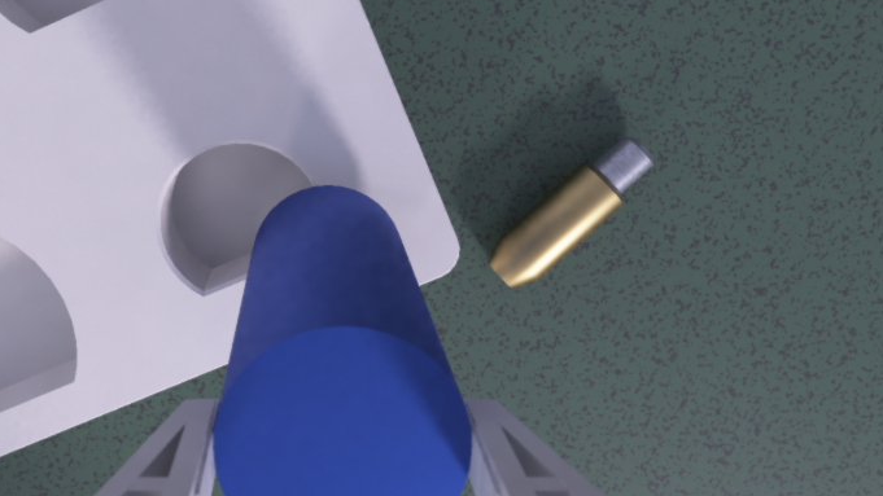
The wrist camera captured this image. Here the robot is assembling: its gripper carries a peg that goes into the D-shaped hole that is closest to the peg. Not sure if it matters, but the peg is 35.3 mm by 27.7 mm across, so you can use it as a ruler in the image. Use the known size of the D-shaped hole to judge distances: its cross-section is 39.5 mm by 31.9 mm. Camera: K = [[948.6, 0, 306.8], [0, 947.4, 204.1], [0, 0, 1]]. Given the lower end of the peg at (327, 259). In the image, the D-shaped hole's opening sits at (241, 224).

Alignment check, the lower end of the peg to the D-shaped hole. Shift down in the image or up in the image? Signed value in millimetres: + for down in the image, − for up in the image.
-6.0
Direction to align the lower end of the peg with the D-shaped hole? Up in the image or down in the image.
Up
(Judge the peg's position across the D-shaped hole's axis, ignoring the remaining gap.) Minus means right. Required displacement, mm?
20.8 mm
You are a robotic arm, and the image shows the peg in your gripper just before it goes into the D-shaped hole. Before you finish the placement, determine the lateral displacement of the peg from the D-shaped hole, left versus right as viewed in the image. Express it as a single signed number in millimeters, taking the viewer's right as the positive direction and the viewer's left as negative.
+20.8 mm
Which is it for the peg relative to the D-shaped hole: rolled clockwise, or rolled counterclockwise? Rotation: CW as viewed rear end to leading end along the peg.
Clockwise
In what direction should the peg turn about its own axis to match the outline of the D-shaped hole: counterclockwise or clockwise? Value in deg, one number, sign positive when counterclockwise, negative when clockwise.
23
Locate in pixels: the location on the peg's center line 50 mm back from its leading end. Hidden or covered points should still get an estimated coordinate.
(333, 333)
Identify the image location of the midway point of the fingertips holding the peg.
(339, 423)
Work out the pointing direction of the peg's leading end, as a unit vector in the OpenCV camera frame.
[0.00, -0.22, 0.98]
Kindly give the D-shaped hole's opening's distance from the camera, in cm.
23.0 cm
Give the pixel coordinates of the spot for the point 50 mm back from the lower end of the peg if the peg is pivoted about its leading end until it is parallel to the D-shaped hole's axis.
(333, 333)
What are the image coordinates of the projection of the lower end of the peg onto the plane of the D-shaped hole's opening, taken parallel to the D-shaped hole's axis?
(327, 248)
